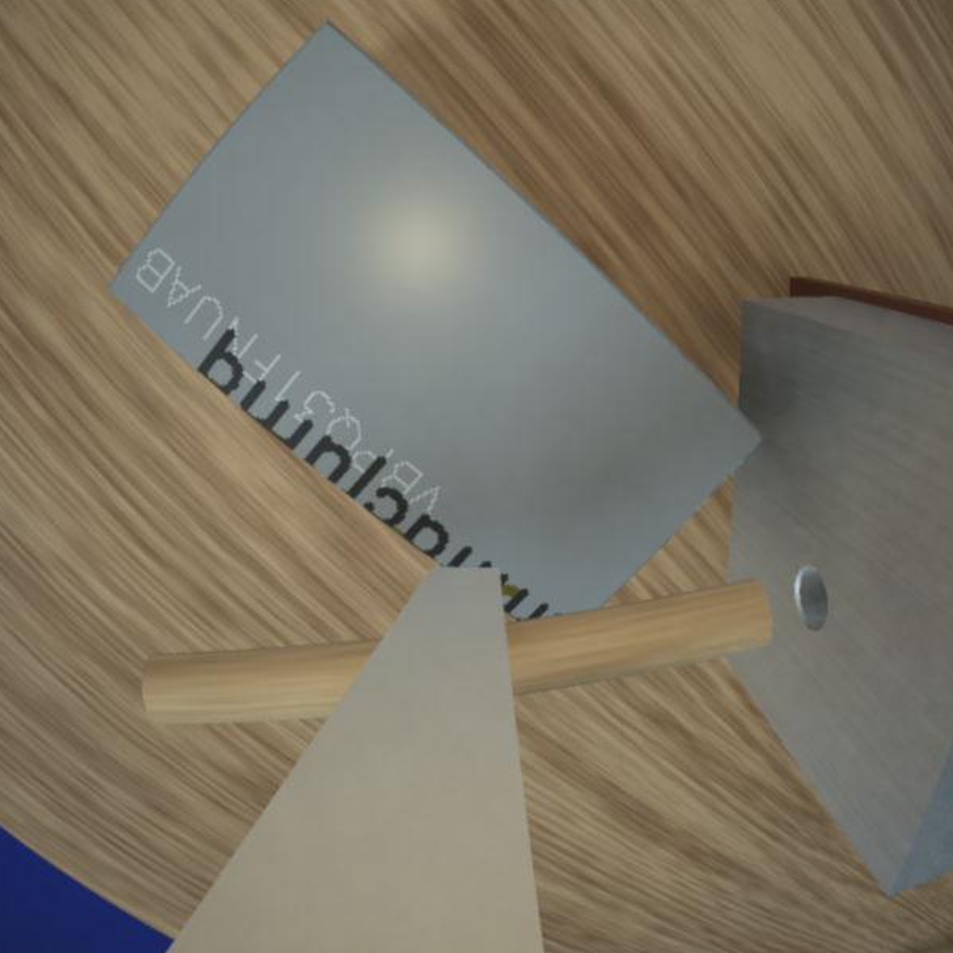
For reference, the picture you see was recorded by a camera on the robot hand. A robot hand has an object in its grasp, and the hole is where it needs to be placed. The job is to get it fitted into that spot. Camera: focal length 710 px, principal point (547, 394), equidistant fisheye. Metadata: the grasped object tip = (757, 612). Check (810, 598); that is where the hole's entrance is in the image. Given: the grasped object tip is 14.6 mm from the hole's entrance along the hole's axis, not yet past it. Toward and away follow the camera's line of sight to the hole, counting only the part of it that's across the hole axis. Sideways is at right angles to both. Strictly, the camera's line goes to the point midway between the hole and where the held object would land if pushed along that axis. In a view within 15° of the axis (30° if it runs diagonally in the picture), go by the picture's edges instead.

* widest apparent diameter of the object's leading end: 69 px
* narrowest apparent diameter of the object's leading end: 27 px
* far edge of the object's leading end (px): (744, 614)
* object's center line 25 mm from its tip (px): (563, 650)
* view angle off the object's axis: 67 deg
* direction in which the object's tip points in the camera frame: [0.98, -0.11, 0.15]
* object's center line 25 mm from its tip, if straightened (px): (562, 643)
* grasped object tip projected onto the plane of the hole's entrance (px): (853, 592)
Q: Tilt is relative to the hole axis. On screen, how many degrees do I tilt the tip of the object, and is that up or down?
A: 2°, down
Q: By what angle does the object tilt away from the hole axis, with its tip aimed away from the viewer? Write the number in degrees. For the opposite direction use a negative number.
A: -1
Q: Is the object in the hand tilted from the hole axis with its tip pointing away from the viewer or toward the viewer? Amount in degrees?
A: toward, 1 deg
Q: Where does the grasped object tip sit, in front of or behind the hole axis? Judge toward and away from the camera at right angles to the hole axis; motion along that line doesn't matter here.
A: in front
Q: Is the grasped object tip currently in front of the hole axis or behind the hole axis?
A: in front
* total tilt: 3 deg
